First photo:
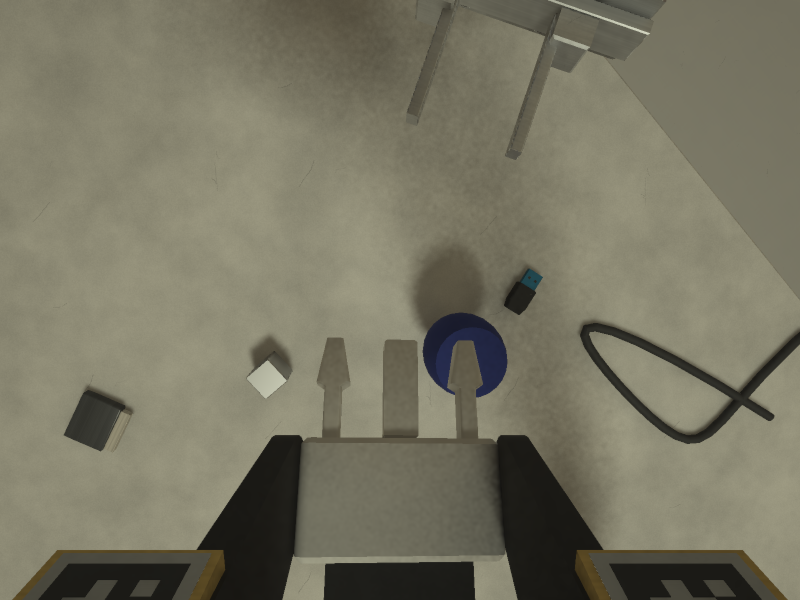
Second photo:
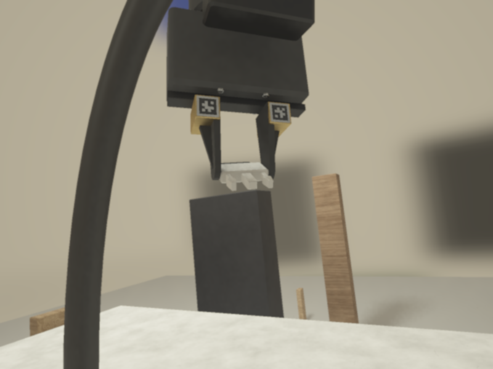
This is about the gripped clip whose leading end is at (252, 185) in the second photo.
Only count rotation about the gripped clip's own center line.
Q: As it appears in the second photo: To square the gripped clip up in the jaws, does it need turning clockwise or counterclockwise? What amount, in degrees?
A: 5 deg clockwise
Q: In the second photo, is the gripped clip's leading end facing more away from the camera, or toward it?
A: toward
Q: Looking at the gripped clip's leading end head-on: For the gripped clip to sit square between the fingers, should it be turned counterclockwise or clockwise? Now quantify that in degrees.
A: 5 deg clockwise
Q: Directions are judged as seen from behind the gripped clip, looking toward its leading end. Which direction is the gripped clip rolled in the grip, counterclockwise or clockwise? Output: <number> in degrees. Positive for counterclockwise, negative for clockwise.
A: -5
